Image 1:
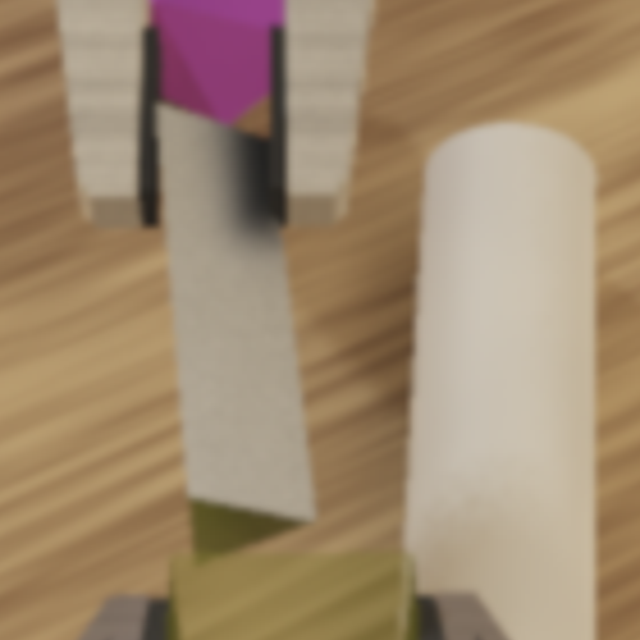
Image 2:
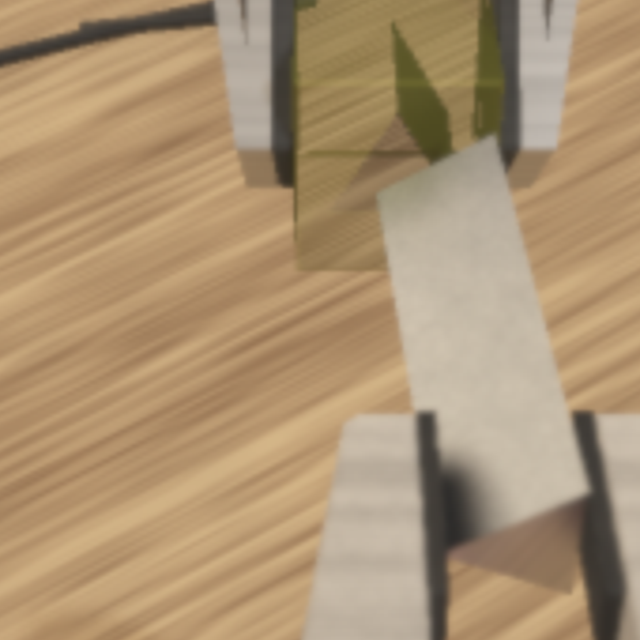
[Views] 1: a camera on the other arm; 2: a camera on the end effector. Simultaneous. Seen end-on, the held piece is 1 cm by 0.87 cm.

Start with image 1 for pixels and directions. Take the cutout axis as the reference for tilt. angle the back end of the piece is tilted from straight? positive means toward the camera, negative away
-6°
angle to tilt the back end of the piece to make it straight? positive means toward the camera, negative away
+6°
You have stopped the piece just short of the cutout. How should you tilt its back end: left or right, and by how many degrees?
Right, 5°
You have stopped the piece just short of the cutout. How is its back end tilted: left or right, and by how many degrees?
Left, 5°
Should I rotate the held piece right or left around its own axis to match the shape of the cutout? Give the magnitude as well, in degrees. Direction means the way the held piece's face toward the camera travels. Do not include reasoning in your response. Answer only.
30° right
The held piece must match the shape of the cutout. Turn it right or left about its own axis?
right
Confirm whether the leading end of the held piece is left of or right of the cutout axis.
left
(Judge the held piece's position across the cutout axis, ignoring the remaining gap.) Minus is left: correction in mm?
4.1 mm
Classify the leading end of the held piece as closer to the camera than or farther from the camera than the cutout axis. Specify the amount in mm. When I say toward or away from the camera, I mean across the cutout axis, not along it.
2.2 mm closer
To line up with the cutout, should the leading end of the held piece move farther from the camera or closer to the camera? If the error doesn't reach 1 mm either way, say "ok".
farther
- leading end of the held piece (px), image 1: x=233, y=528
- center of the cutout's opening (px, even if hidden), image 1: x=292, y=600
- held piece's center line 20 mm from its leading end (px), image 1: x=211, y=296
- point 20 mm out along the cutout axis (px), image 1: x=290, y=347
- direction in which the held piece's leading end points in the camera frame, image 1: [0.10, 0.85, -0.52]
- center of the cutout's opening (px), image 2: x=395, y=181
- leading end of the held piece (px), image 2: x=452, y=188
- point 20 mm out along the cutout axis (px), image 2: x=404, y=338
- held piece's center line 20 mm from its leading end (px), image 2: x=494, y=376
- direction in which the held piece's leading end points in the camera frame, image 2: [-0.09, -0.70, 0.71]
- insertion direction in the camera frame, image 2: [0.00, -0.62, 0.78]
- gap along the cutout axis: 4.5 mm
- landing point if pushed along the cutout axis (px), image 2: x=448, y=157
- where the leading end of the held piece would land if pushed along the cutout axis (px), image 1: x=232, y=588
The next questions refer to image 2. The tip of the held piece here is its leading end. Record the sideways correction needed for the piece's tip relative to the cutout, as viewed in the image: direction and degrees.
Right, 5°
